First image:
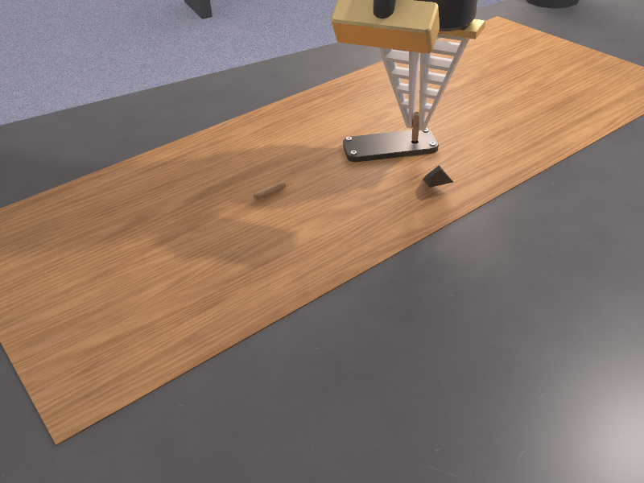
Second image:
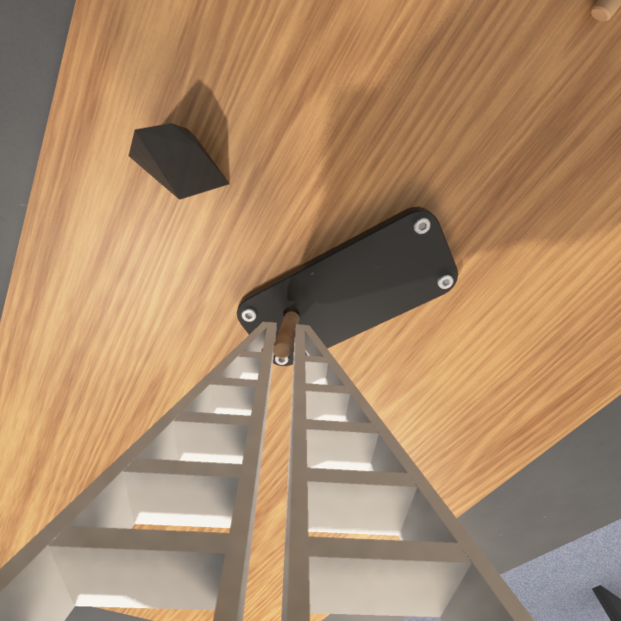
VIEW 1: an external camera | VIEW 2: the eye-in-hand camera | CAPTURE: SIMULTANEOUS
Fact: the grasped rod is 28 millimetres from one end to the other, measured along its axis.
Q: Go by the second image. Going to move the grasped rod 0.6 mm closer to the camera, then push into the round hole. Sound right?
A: Not yet. Tilt the grasped rod's tail end 5° right and 10° farther from the camera, pivoting on its tip. Then make that move, and push it straight in.
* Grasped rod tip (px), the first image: [414, 139]
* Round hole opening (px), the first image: [414, 141]
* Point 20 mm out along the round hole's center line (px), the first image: [415, 120]
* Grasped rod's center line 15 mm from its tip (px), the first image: [416, 125]
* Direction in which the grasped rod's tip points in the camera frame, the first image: [0.04, 0.64, 0.77]
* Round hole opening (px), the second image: [291, 314]
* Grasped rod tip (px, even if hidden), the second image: [291, 318]
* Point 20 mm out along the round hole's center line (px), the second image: [289, 345]
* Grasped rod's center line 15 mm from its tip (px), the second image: [286, 333]
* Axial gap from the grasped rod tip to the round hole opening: 2.0 mm
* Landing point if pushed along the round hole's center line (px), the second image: [291, 315]
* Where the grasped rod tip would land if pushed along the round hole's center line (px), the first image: [414, 141]

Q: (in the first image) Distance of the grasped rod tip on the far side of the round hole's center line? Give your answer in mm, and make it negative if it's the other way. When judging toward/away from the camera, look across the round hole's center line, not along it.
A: 0.7
